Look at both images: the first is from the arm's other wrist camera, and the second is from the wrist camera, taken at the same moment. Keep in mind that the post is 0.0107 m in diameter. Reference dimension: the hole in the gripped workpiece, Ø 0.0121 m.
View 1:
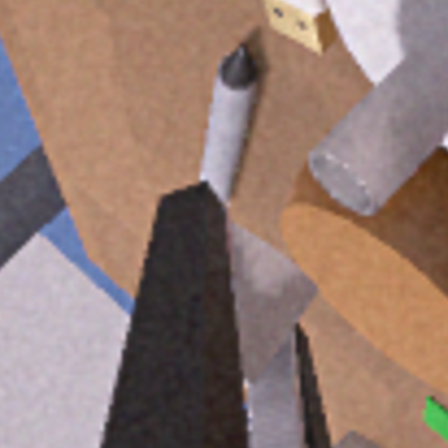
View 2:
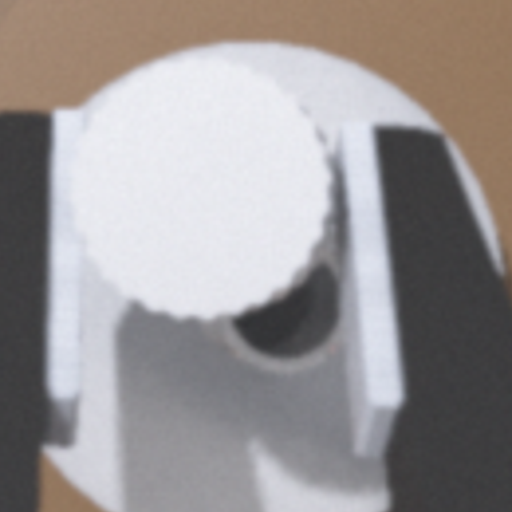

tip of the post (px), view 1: (340, 184)
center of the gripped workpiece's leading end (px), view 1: (263, 252)
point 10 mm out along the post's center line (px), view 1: (285, 241)
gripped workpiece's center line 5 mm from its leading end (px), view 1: (241, 284)
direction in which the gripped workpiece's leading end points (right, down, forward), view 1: [0.59, -0.79, 0.15]
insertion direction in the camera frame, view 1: [0.69, -0.67, 0.26]
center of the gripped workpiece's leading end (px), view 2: (222, 195)
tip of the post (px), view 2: (285, 302)
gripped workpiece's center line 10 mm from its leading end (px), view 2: (206, 190)
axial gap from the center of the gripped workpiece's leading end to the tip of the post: 10.2 mm
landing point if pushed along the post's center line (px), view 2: (209, 200)
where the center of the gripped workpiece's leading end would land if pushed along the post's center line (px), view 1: (316, 198)

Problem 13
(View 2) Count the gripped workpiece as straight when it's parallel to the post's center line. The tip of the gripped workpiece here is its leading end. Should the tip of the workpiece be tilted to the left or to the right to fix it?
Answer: The tip should be tilted to the left.

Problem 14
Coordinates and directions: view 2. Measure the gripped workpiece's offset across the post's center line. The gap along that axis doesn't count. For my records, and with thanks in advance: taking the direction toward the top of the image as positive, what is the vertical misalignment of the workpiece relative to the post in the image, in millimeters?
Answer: +7.9 mm

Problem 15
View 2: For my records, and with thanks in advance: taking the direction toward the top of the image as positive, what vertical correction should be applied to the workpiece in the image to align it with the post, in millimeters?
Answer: -7.9 mm
